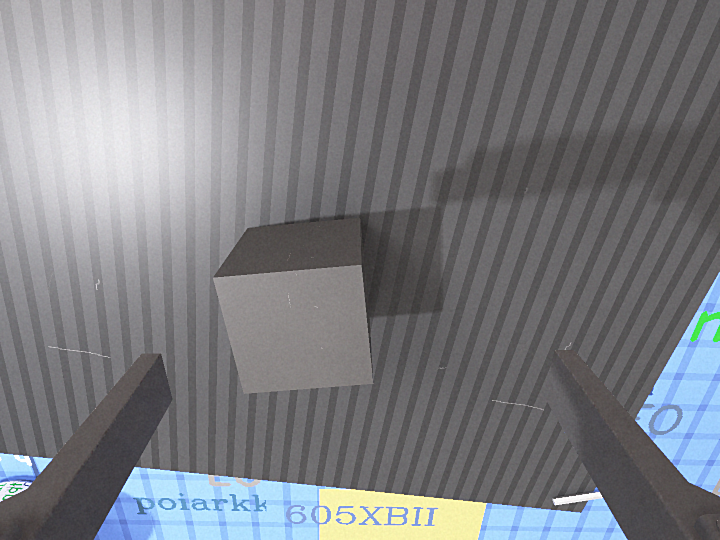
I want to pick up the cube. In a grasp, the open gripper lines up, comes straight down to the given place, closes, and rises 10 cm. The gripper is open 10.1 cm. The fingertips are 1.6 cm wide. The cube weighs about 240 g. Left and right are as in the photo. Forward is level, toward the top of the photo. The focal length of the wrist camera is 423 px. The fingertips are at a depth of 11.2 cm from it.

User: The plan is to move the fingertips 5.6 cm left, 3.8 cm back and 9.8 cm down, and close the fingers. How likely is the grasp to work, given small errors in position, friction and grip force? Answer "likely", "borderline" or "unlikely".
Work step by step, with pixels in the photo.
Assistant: Open fingertips: (150, 311) and (347, 310)
Their height above the table: 4.0 cm
Way in: a finger hits the cube at (357, 322).
Answer: unlikely

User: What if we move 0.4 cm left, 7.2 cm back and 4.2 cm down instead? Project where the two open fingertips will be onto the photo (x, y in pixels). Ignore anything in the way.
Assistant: (230, 449) and (467, 447)

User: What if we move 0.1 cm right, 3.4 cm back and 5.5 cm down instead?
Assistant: (238, 355) and (480, 353)

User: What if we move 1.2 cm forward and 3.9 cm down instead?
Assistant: (207, 273) and (507, 270)

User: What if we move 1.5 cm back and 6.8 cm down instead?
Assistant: (238, 300) and (476, 299)

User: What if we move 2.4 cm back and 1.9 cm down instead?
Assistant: (204, 398) and (511, 395)

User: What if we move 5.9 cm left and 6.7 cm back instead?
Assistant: (27, 539) and (334, 536)

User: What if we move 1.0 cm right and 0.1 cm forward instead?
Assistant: (203, 375) and (585, 372)
